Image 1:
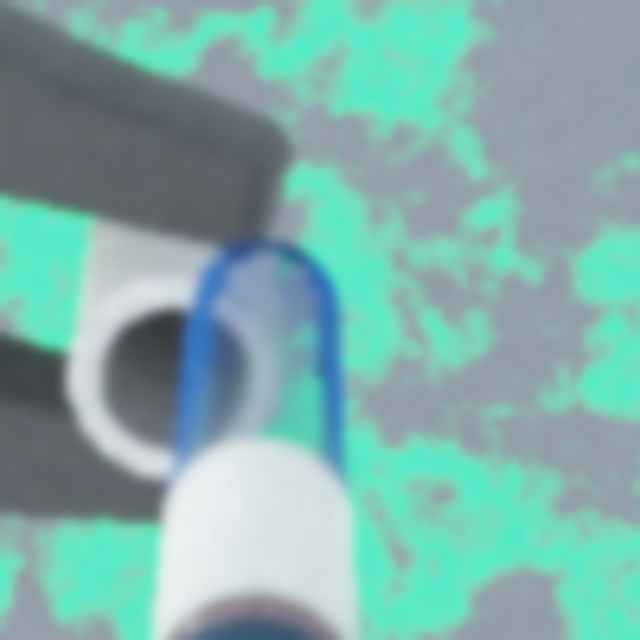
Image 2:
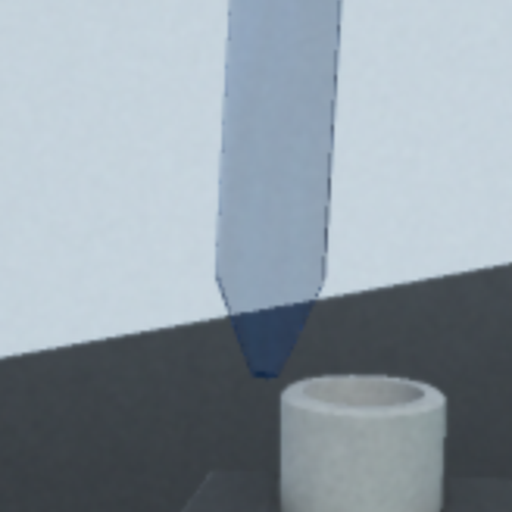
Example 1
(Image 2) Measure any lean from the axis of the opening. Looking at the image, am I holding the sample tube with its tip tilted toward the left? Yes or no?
Yes
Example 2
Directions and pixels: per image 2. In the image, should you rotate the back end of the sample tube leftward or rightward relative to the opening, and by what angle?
Leftward, 2°
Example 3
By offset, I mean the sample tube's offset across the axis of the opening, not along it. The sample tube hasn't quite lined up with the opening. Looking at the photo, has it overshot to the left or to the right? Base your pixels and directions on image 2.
It has overshot to the left.
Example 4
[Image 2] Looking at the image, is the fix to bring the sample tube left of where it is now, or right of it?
The fix is to bring it right.
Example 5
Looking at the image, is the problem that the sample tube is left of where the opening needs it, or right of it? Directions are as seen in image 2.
It's left of it.
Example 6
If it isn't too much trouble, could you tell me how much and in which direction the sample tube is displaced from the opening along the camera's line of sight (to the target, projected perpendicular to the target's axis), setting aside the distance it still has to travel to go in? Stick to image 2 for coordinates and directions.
4 mm away from the camera
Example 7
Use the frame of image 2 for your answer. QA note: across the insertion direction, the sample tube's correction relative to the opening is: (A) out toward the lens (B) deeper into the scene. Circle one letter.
A
